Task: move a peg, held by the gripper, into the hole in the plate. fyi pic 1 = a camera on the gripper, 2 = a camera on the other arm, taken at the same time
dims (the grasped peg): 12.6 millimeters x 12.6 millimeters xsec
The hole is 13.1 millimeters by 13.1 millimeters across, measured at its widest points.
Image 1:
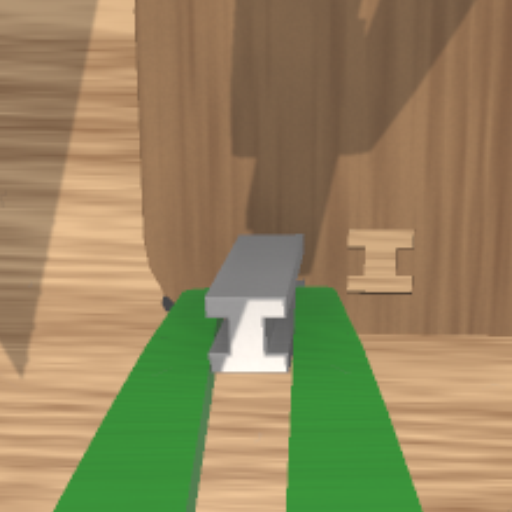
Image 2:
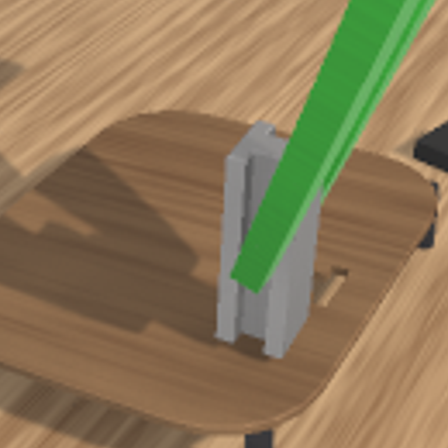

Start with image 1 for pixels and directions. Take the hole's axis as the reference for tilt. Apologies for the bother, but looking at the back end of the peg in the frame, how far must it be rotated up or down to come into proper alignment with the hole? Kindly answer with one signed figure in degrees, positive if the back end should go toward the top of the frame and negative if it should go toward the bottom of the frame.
+4°
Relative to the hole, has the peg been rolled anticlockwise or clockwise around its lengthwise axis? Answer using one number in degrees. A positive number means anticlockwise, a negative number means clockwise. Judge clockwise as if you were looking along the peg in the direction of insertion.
2
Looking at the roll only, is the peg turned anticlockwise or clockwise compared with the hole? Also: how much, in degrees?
anticlockwise, 2°
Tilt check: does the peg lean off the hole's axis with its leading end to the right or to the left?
right
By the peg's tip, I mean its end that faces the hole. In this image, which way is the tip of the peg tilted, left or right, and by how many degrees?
Right, 2 degrees
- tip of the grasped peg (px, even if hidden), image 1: (272, 265)
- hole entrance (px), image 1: (380, 262)
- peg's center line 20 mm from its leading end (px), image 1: (261, 297)
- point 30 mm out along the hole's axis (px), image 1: (390, 301)
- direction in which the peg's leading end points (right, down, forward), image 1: [0.08, -0.32, 0.94]
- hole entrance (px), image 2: (306, 279)
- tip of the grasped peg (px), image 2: (262, 329)
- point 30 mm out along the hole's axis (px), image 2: (313, 143)
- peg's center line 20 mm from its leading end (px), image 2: (270, 240)
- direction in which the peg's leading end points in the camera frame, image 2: [-0.01, 0.83, 0.56]
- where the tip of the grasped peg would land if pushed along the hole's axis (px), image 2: (261, 341)
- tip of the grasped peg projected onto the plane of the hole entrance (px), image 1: (273, 262)
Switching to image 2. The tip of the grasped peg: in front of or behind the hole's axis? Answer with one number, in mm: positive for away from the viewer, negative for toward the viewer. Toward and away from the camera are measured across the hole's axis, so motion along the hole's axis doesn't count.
-19.9
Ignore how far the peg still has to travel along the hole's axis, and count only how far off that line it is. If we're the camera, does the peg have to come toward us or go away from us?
away from us
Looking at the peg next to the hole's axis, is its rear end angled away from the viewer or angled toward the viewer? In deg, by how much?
toward, 4°
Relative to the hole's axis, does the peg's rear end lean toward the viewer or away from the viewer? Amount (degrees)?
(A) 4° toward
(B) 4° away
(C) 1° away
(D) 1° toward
A
